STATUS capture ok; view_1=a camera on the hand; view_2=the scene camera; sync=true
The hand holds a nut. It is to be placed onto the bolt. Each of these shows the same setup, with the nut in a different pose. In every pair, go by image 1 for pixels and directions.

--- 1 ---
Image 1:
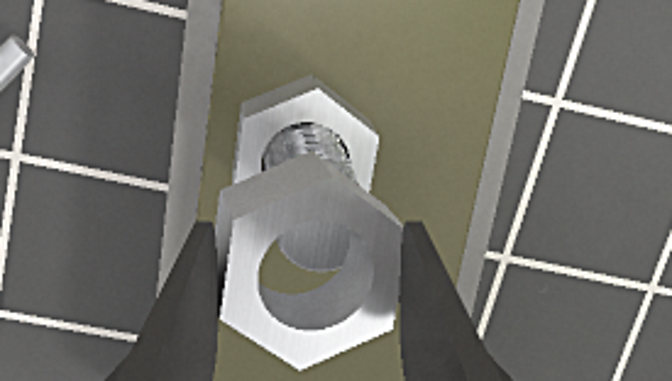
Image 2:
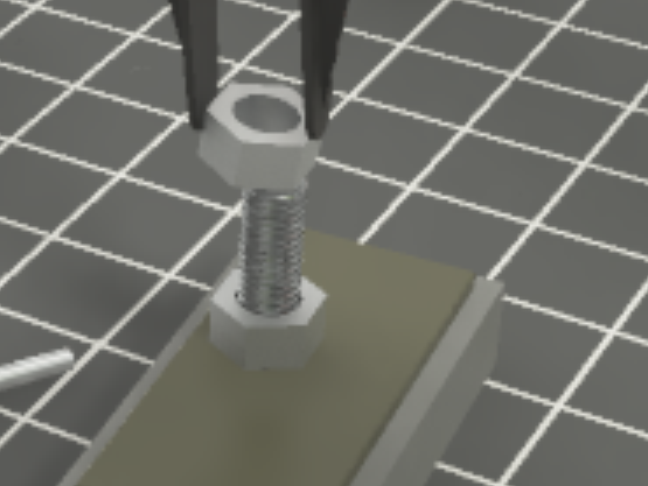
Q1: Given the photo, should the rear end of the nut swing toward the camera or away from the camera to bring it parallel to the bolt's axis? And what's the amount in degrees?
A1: 2 degrees toward
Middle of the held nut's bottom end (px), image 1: [296, 243]
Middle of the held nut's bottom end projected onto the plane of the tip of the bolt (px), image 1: [293, 230]
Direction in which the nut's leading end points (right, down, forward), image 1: [-0.21, -0.39, 0.89]

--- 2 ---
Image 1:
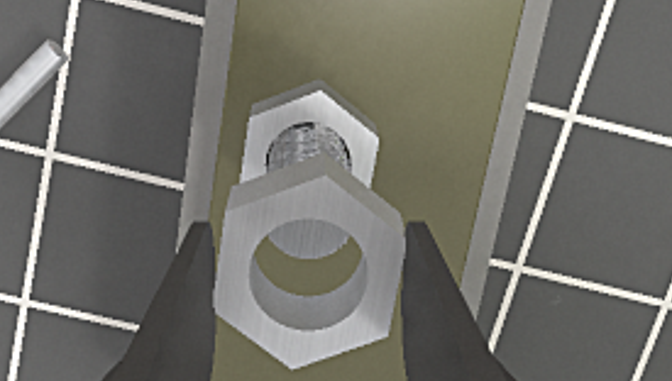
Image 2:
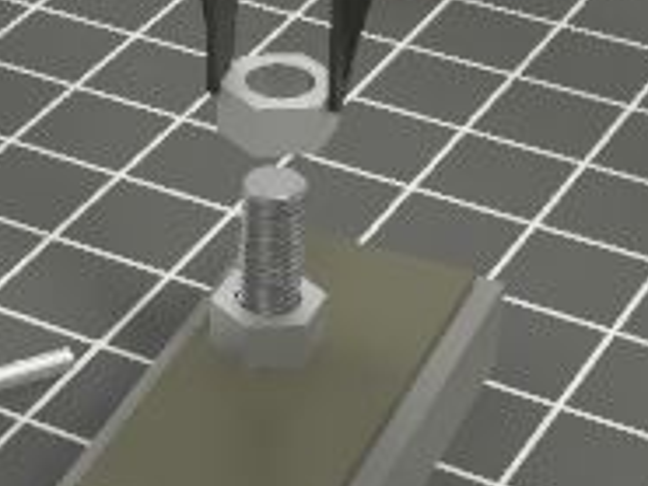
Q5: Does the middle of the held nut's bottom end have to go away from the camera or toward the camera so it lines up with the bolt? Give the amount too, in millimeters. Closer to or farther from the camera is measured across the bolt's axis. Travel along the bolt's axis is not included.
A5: 0.0 mm
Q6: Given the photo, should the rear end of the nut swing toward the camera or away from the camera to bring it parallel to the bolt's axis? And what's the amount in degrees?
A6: 0 degrees
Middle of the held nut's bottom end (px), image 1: [308, 245]
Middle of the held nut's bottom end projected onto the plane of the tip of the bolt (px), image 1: [308, 216]
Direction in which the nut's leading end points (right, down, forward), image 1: [0.00, -0.36, 0.93]

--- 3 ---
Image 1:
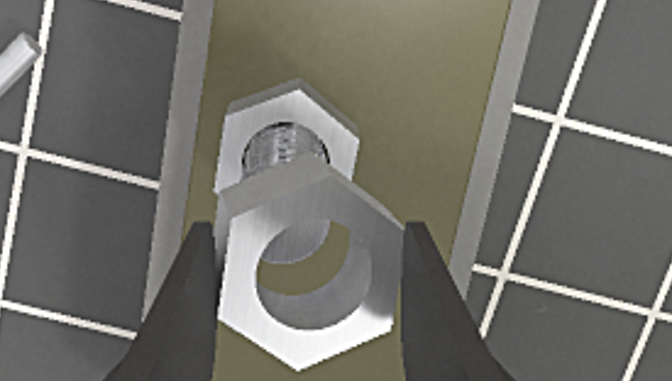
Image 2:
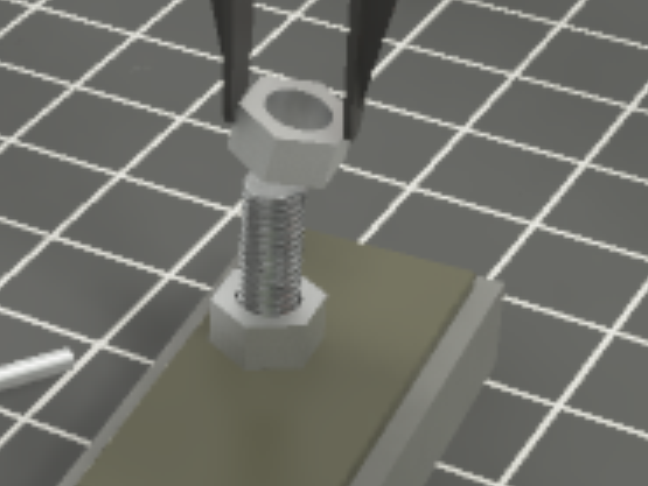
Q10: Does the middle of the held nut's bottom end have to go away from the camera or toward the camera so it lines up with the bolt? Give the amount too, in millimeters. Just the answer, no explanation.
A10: 1.0 mm toward
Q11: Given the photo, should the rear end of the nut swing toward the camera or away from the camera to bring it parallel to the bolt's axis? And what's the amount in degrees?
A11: 1 degree toward
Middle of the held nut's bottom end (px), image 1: [295, 244]
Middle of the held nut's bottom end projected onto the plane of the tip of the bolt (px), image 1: [296, 226]
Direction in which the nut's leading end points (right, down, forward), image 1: [-0.20, -0.38, 0.90]
